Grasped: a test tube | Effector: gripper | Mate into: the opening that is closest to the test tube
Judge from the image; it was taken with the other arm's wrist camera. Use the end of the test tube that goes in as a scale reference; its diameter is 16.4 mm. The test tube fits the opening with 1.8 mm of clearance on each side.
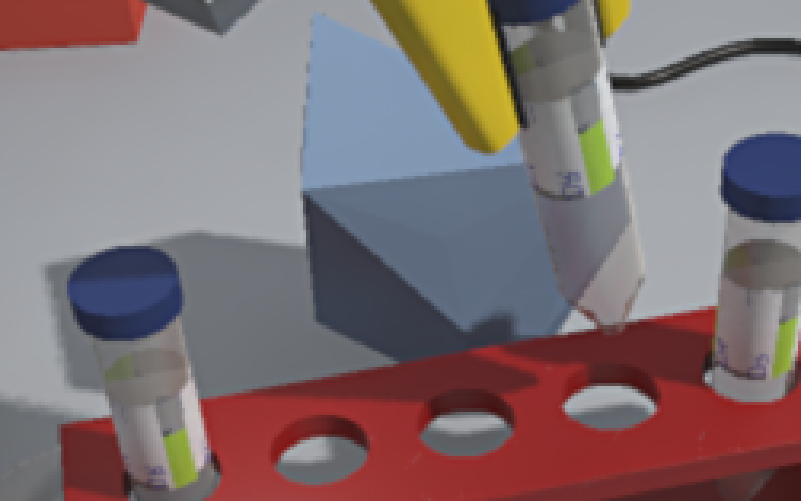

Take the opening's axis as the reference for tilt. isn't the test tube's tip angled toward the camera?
no
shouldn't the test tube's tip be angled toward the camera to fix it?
yes
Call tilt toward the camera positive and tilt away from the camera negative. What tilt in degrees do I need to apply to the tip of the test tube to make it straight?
+11°
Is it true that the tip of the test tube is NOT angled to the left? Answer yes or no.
yes
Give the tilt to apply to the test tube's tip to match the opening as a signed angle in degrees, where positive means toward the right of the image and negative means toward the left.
-10°
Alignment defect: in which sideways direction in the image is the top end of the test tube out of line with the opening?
Left
